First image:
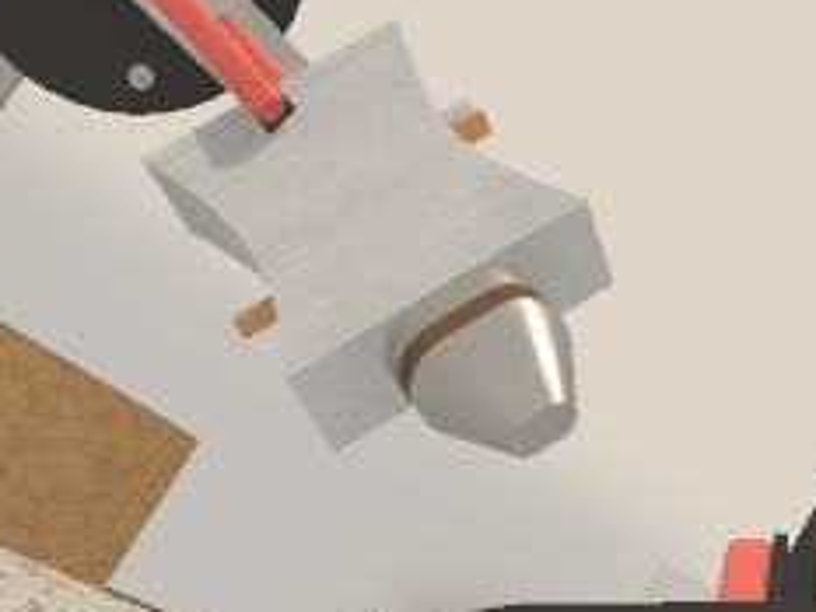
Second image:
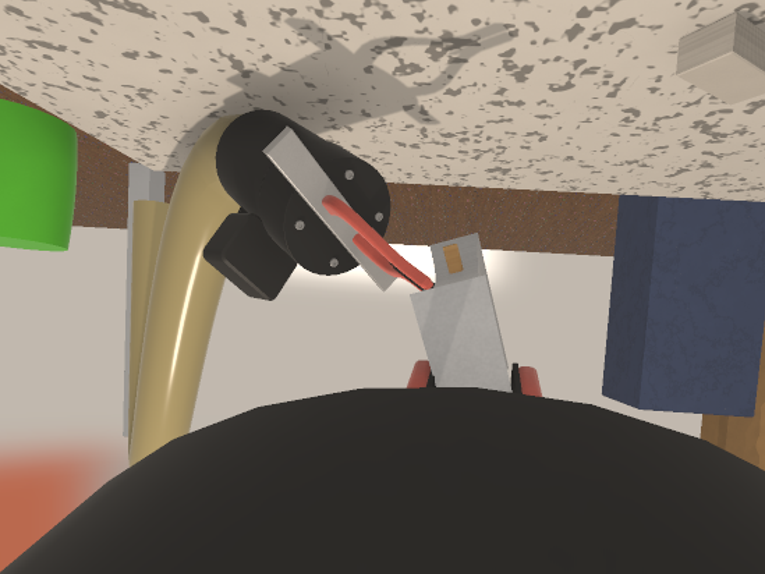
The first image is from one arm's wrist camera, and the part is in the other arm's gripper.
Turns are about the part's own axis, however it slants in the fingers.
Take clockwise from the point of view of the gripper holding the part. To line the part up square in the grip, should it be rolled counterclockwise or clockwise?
clockwise
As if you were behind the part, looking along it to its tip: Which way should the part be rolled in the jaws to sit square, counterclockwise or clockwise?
clockwise
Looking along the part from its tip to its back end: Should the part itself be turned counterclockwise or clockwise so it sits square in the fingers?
counterclockwise
